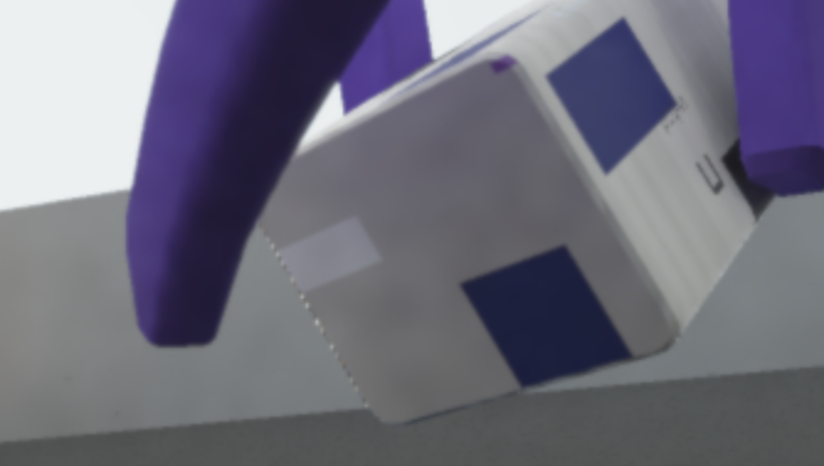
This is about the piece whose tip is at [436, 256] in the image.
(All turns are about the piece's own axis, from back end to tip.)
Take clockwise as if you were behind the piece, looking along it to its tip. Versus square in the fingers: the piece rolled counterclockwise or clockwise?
Clockwise
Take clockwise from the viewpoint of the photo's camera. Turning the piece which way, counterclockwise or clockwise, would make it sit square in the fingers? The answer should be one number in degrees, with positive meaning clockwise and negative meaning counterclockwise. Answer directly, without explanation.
14
